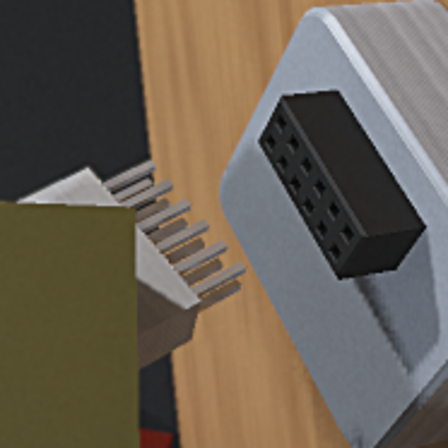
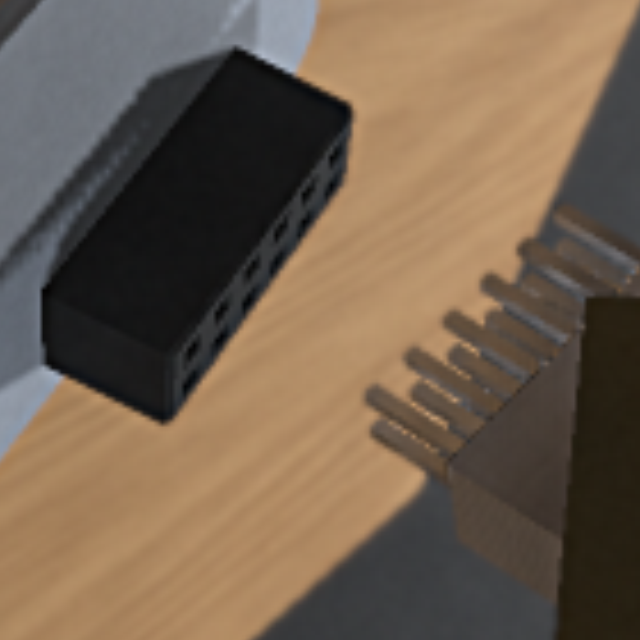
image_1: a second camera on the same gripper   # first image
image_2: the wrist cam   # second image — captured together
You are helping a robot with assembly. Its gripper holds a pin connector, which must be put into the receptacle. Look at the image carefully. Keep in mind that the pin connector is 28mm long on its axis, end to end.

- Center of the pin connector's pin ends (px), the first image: (195, 223)
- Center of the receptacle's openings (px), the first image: (306, 186)
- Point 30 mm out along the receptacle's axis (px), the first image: (78, 218)
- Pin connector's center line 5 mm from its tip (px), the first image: (160, 241)
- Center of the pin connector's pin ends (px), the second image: (468, 317)
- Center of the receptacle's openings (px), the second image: (265, 264)
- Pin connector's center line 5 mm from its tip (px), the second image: (532, 356)
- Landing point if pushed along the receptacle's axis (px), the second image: (272, 218)
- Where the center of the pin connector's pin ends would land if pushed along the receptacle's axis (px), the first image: (291, 209)
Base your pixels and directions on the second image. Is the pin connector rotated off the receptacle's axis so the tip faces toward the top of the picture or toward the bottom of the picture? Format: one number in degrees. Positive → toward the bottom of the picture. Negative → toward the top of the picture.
-5
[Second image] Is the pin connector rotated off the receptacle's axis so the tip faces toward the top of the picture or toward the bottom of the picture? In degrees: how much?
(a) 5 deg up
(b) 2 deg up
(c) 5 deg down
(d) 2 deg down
a
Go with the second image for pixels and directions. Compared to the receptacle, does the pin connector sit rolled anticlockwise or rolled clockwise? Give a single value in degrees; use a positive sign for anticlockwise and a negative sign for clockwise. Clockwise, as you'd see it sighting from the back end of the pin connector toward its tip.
2
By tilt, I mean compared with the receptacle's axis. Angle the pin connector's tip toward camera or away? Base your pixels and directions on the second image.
toward
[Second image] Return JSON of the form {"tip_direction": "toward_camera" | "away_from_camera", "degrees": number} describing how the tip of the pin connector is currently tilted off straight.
{"tip_direction": "away_from_camera", "degrees": 17}
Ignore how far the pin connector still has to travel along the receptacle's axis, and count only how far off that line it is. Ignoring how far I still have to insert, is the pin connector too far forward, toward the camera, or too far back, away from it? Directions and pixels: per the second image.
It's too far forward.
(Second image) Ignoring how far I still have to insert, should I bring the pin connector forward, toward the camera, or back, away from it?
I should bring it back.
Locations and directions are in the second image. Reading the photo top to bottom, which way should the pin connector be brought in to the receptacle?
Toward the bottom
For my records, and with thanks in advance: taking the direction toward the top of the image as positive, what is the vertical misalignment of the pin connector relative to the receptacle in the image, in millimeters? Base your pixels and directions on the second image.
+2.7 mm
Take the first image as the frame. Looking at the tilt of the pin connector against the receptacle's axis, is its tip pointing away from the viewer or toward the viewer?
Toward
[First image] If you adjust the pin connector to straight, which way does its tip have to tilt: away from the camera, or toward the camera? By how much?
Away from the camera, 2 degrees
